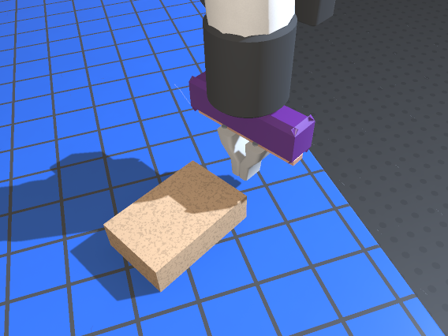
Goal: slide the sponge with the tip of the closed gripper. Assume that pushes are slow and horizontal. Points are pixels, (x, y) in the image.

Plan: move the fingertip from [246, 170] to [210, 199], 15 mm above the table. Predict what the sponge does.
It slides along with almost no turn.

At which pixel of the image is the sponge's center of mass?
[178, 220]

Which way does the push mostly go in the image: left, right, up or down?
left
